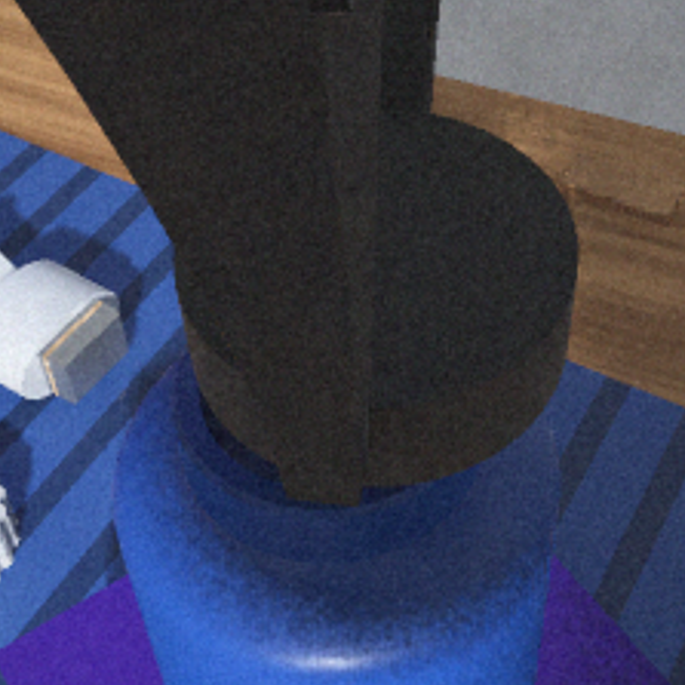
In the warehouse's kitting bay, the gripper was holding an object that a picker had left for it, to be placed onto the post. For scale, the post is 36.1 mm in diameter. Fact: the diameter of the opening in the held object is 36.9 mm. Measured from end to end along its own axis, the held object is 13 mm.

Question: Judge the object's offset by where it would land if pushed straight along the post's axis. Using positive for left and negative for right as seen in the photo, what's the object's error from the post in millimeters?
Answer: -6 mm
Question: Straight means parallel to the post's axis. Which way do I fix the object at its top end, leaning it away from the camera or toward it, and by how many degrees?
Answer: Away from the camera, 2°
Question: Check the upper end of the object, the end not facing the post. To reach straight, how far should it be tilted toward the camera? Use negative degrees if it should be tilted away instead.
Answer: -2°
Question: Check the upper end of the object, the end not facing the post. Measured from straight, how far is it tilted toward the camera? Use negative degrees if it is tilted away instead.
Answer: 2°
